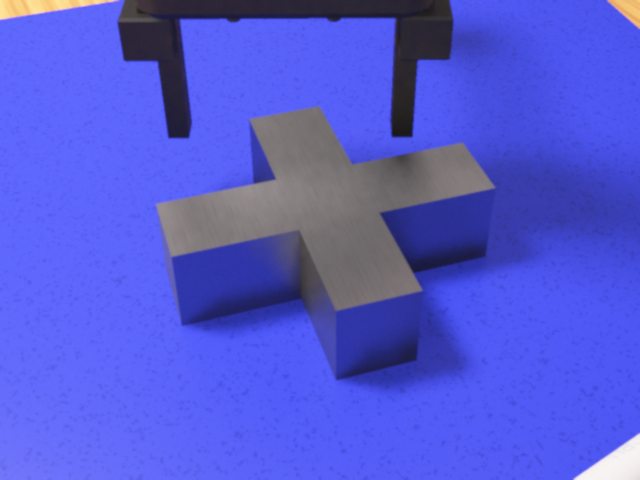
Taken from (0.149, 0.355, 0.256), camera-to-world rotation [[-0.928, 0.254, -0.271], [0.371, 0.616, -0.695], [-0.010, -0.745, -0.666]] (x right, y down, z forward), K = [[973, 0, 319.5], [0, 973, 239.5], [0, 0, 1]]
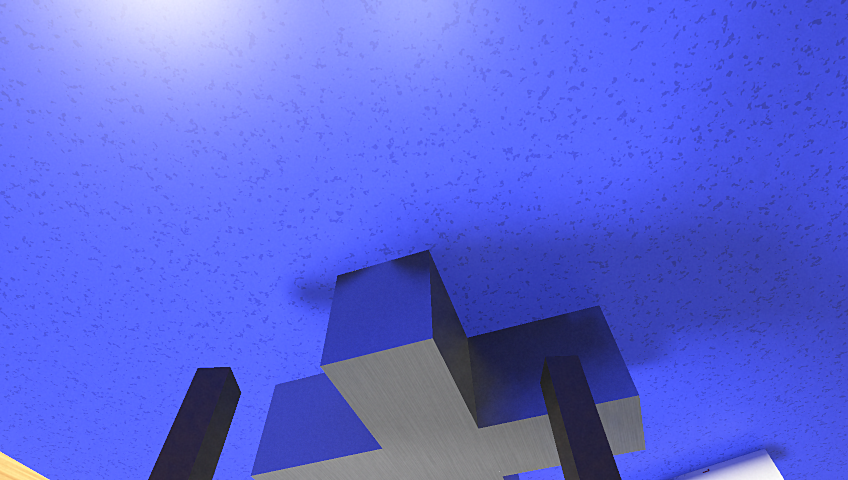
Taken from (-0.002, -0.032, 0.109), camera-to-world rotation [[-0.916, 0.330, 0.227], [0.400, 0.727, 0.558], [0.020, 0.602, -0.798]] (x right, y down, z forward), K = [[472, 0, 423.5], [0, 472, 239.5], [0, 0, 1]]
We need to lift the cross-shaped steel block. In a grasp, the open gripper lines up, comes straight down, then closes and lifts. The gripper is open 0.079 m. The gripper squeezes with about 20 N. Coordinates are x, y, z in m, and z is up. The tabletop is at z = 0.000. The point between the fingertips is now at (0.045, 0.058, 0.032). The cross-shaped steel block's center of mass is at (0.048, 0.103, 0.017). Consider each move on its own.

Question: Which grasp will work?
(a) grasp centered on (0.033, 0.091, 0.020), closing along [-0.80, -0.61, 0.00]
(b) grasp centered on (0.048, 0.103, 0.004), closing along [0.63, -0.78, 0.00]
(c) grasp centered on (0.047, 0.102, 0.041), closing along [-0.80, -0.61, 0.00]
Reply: (b)

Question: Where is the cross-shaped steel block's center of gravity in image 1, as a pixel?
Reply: (327, 231)

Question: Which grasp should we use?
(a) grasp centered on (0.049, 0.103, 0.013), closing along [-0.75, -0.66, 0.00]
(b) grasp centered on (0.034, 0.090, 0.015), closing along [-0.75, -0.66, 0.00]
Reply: (a)

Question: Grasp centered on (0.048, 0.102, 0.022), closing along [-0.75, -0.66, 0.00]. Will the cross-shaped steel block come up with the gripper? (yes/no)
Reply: yes

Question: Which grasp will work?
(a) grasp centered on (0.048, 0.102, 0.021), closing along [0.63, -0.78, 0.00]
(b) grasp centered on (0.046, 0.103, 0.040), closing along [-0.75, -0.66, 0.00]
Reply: (a)
